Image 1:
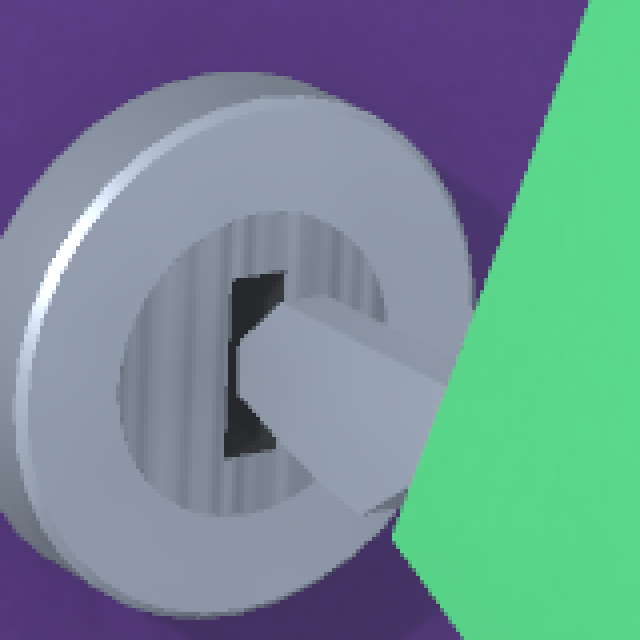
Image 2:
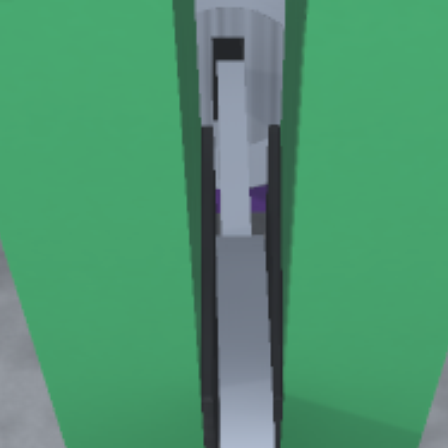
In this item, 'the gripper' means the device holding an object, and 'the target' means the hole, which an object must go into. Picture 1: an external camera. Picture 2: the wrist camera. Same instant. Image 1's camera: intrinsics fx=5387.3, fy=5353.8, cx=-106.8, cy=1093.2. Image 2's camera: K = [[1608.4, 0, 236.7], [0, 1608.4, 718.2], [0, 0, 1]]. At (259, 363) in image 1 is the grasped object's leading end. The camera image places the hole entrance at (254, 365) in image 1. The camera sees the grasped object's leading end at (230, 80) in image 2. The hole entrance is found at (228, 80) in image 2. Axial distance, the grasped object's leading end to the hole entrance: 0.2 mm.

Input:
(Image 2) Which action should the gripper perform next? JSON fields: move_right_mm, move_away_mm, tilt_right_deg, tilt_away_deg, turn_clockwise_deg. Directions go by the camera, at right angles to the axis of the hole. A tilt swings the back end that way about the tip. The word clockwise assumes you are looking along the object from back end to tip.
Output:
{"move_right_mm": -0.2, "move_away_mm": 0.1, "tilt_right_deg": 0, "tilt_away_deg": 1, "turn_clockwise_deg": 0}
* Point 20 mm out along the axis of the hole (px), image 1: (528, 515)
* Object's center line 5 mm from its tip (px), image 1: (325, 397)
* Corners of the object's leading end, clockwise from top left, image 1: (239, 342), (282, 334), (280, 384), (237, 392)
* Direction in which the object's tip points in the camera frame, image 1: [-0.49, -0.39, 0.78]
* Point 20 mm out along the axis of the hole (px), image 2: (232, 234)
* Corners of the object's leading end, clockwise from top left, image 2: (217, 68), (243, 67), (243, 91), (217, 92)
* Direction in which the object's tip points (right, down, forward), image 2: [-0.02, -0.82, 0.57]
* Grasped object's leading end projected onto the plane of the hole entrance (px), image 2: (230, 78)
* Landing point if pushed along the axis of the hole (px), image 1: (257, 362)
